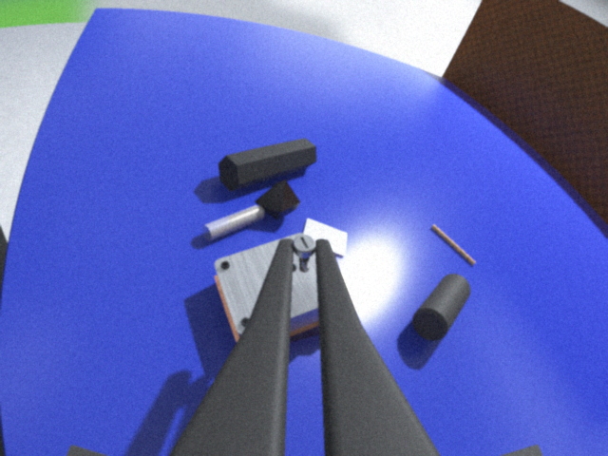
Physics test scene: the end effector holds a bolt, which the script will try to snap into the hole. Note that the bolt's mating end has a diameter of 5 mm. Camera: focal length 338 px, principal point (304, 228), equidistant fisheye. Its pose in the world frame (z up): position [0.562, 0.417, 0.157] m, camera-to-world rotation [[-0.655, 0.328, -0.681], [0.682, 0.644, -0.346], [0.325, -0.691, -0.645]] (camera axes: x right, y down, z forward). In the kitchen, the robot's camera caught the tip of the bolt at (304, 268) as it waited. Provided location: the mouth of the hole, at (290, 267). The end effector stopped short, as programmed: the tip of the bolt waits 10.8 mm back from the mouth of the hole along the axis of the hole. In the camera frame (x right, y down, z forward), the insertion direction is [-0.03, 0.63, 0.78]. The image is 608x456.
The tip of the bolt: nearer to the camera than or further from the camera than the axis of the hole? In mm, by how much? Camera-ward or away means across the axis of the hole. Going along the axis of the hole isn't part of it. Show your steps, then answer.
Tip at (304, 268), hole at (290, 267)
Gap along the axis ≈ 10.8 mm
Pushed straight in, it lands at (303, 280)
Its miss has a component of 12.1 px nearer to the camera
Scale that way ≈ 1.68 px/mm
Offset = 12.1 / 1.68 = 7.2 mm
So: 7.2 mm nearer
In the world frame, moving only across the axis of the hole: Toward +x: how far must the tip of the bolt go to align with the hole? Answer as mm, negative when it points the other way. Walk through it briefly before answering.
Move to the right ≈ -6.6 mm, along [-0.66, 0.69, 0.30]
Move further from the camera ≈ 7.2 mm, along [-0.69, -0.71, 0.13]
x: -6.6 × -0.66 + 7.2 × -0.69 = -0.6 mm
So: -0.6
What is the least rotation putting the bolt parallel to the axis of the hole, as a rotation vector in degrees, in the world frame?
[0, -2, 0]
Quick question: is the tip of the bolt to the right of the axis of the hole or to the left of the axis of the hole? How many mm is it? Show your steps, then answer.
Tip at (304, 268), hole at (290, 267)
Gap along the axis ≈ 10.8 mm
Pushed straight in, it lands at (303, 280)
Its miss has a component of 13.1 px to the right
Scale that way ≈ 1.97 px/mm
Offset = 13.1 / 1.97 = 6.6 mm
So: 6.6 mm right
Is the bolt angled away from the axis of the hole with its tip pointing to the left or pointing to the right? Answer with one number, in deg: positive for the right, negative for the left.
2
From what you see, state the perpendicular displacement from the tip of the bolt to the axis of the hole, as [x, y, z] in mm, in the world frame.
[-0.6, -9.7, -1.0]
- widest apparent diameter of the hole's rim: 10 px
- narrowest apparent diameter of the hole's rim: 9 px
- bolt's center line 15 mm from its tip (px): (304, 251)
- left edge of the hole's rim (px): (285, 267)
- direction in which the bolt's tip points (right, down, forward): [0.00, 0.61, 0.79]
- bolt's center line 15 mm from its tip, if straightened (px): (305, 250)
